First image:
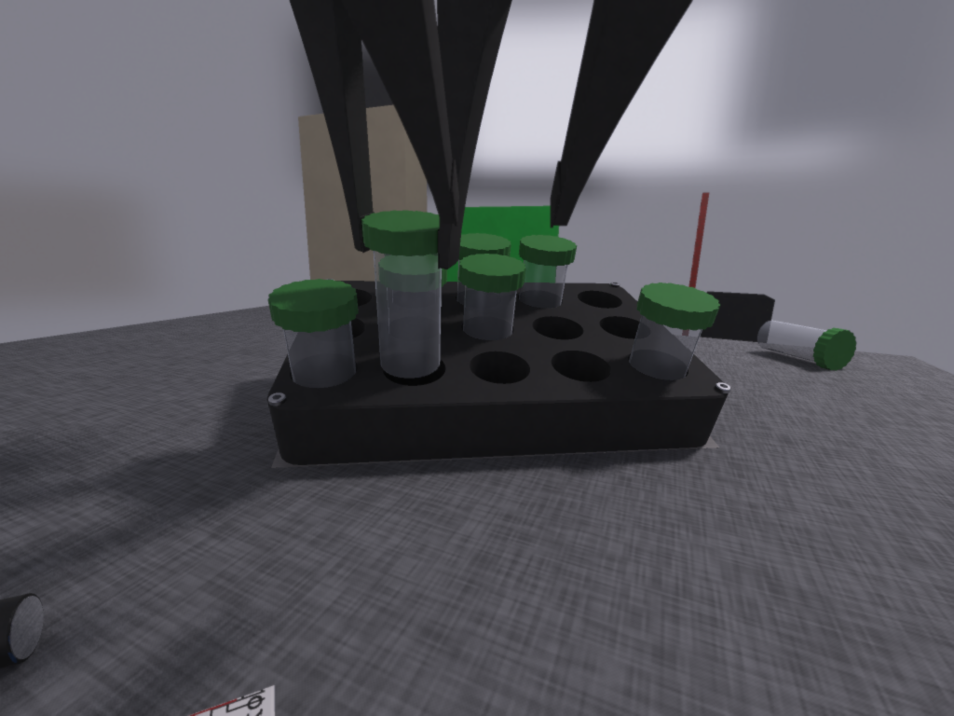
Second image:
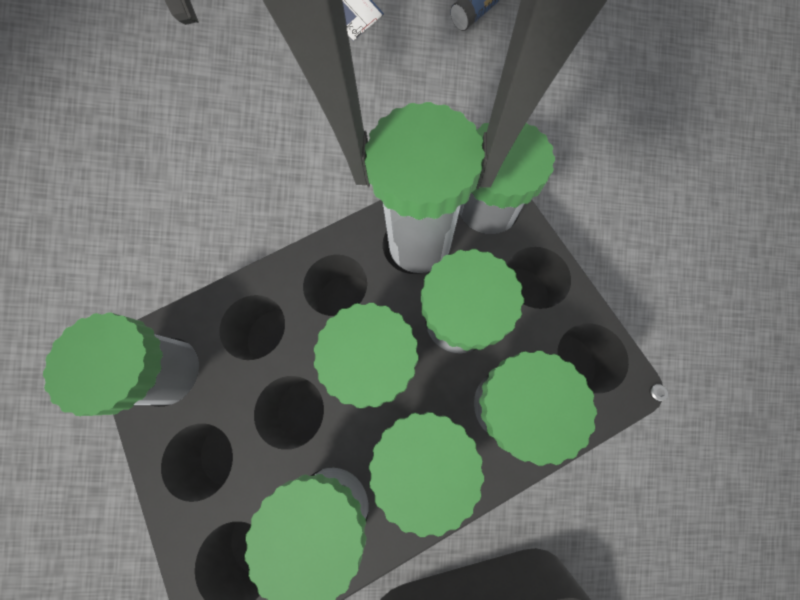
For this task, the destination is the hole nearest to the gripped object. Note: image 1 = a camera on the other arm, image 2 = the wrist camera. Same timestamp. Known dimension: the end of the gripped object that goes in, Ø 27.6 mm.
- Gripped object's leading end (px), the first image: [410, 363]
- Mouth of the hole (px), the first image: [414, 368]
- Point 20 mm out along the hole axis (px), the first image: [413, 330]
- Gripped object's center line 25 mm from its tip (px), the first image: [409, 315]
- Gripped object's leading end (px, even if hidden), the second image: [419, 245]
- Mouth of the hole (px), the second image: [414, 244]
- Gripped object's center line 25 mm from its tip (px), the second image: [420, 219]
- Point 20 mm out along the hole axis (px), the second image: [414, 224]
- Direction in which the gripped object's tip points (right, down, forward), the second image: [0.03, 0.27, 0.96]
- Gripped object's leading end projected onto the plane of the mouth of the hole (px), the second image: [419, 246]
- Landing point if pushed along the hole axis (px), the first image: [410, 365]
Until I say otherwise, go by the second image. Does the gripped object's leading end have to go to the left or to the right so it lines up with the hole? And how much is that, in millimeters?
2.6 mm left
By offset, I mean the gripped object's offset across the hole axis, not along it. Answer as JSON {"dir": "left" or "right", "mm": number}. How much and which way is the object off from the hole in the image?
{"dir": "right", "mm": 2.6}
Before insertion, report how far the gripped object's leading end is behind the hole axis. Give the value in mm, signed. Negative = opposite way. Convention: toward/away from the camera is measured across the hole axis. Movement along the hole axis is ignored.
-1.0
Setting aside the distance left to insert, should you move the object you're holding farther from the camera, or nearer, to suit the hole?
Farther
